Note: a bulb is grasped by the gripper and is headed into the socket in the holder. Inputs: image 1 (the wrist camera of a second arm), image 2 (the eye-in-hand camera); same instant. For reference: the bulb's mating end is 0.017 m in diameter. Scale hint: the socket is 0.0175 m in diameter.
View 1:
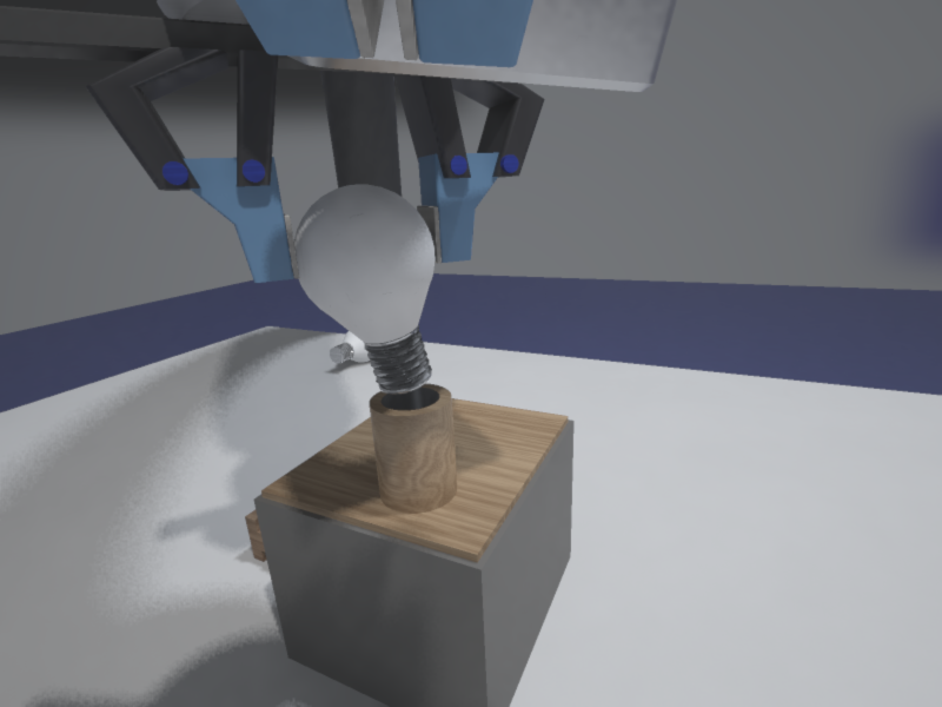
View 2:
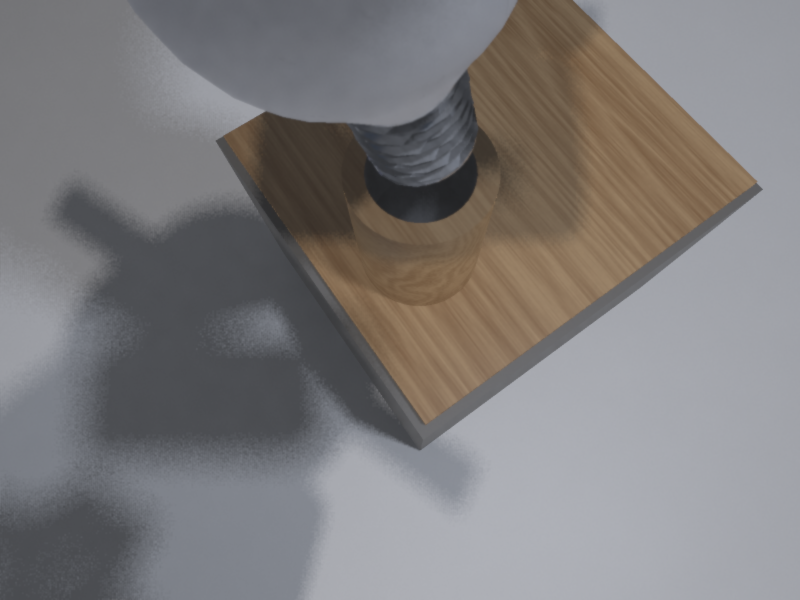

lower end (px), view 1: [405, 380]
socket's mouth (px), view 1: [410, 398]
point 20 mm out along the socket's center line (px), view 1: [404, 333]
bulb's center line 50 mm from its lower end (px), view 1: [351, 213]
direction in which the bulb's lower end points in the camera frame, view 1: [0.22, 0.87, 0.45]
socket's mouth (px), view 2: [420, 171]
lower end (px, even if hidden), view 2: [422, 136]
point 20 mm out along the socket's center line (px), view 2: [422, 83]
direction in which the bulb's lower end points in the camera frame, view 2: [0.23, 0.25, 0.94]
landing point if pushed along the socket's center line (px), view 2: [421, 154]
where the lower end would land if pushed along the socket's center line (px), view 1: [407, 395]
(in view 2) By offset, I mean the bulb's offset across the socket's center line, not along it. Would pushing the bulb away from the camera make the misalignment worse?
Yes
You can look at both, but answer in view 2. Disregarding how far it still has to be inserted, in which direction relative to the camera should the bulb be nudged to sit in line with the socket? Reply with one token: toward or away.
toward
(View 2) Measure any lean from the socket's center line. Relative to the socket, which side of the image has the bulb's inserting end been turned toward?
Right
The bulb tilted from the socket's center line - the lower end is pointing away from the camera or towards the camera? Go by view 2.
away
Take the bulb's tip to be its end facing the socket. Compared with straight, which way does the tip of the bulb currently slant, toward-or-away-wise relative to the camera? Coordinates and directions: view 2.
Away from the camera
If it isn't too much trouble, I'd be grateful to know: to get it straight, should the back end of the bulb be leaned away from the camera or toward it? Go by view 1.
Away
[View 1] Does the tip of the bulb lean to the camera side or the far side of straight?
It leans to the far side, by 7°.
